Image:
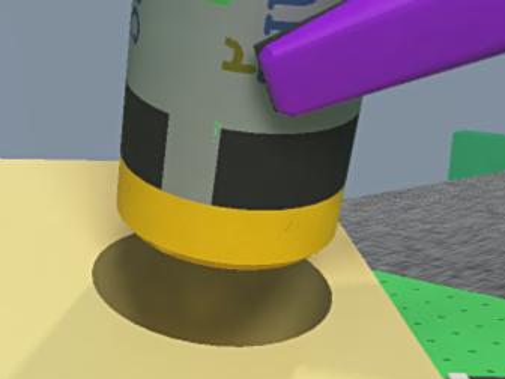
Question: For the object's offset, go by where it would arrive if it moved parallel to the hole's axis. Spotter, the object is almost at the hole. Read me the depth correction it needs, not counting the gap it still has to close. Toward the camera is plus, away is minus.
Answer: +1.8 mm

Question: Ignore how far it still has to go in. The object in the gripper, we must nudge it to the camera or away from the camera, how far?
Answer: To the camera, 1.8 mm.

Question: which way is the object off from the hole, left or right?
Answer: right
